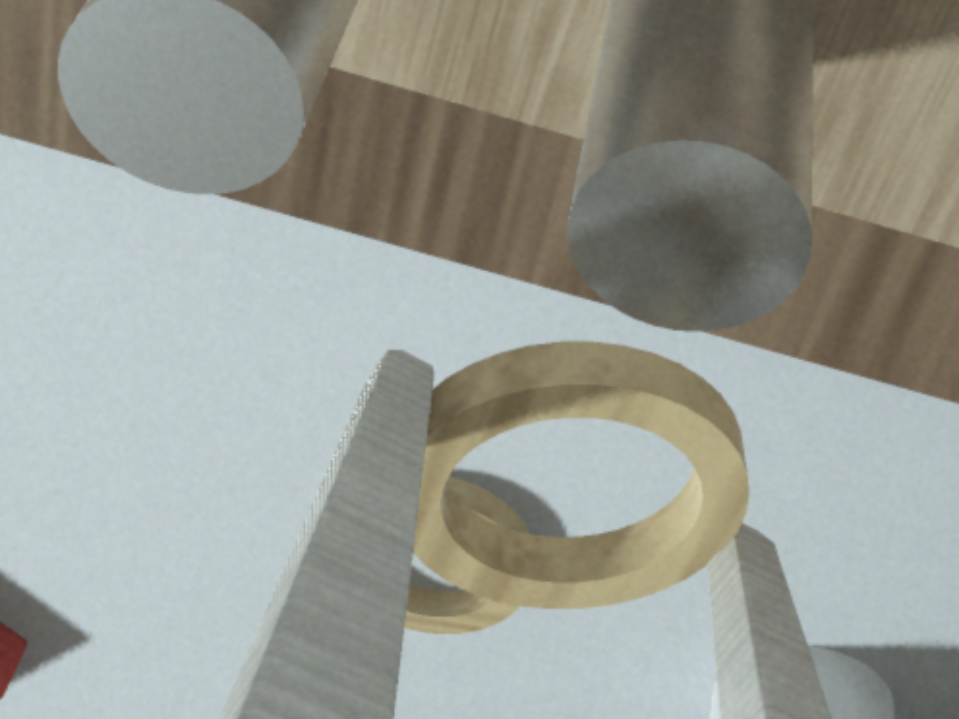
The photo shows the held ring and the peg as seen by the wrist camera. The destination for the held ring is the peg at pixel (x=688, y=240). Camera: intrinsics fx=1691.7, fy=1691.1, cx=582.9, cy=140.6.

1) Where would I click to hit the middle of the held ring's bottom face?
[569, 458]

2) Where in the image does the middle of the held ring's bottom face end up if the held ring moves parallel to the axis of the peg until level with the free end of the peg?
[584, 368]

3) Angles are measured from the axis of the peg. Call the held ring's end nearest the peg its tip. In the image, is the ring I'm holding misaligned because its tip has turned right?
No

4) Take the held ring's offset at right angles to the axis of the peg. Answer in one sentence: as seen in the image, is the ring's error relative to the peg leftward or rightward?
Its error is leftward.

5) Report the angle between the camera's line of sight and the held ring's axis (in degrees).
51°

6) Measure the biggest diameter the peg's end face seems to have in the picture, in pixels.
244 px

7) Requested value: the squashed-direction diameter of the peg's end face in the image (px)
189 px

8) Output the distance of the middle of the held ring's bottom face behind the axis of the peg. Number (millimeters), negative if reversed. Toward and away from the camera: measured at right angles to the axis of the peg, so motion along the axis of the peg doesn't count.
16

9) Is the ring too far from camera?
Yes

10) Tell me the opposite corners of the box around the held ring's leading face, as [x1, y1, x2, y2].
[397, 339, 742, 562]

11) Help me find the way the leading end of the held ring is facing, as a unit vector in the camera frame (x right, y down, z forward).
[-0.04, -0.64, 0.77]

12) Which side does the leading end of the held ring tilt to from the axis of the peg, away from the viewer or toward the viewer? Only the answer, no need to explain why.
toward
